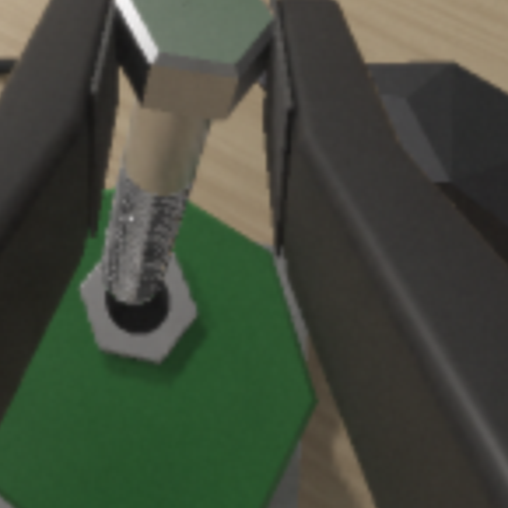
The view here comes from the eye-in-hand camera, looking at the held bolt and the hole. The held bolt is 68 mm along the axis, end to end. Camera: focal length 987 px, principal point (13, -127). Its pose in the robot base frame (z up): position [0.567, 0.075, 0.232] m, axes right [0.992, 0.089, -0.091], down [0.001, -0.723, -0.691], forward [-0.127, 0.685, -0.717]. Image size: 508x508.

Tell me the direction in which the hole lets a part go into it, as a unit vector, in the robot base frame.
[0.03, 0.20, -0.98]
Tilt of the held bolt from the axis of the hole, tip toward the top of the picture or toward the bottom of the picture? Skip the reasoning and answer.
Down
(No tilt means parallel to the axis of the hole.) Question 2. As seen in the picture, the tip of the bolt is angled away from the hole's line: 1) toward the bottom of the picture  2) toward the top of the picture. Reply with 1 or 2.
1
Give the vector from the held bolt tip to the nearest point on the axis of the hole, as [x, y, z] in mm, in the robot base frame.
[0.3, 0.0, 0.0]
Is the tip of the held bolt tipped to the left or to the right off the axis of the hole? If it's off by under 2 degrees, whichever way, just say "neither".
Left
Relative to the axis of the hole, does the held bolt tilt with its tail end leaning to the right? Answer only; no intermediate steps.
Yes
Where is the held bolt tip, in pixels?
(131, 273)
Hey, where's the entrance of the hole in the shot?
(137, 299)
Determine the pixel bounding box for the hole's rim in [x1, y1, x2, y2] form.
[105, 265, 170, 335]
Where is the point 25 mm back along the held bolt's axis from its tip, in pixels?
(150, 196)
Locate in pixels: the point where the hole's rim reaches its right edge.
(170, 299)
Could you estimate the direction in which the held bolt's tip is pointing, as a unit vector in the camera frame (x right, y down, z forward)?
[-0.02, 0.71, 0.70]
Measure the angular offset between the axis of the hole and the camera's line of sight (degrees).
9 degrees
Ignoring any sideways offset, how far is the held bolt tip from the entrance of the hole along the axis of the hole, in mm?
Unclear from nearly end-on: about 13 to 33 mm. A side view would settle it.
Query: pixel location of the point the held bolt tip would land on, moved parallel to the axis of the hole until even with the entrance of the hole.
(136, 299)
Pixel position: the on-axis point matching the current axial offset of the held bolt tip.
(133, 273)
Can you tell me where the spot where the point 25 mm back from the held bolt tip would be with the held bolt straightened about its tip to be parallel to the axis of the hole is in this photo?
(124, 236)
